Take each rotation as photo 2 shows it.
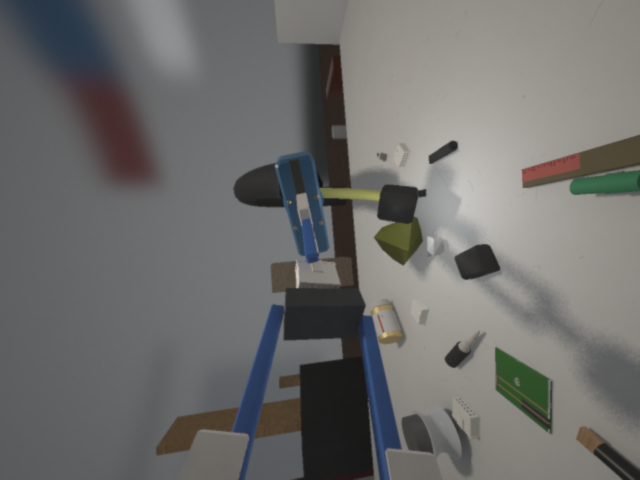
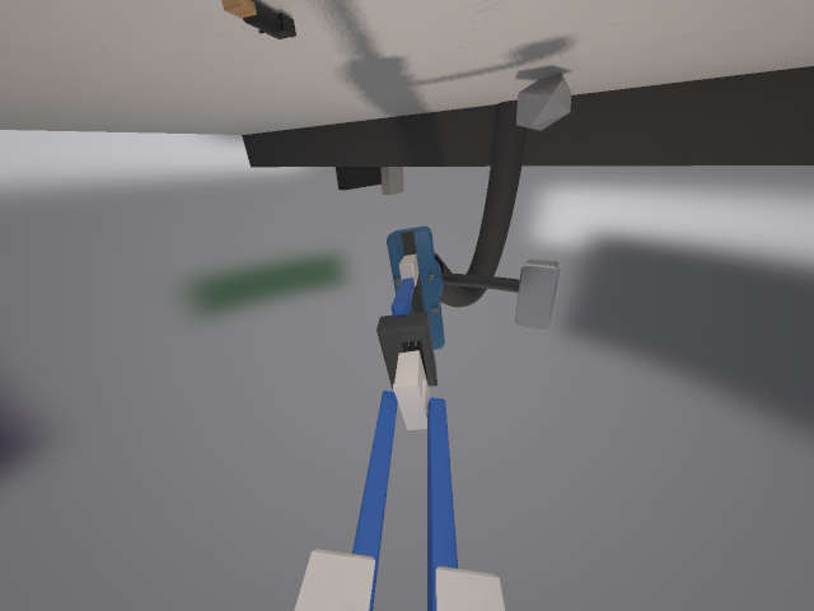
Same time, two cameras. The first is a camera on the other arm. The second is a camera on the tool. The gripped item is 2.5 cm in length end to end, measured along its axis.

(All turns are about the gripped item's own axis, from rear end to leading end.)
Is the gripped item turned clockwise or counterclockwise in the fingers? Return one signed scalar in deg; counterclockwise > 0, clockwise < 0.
20

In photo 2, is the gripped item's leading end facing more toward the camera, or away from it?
Away
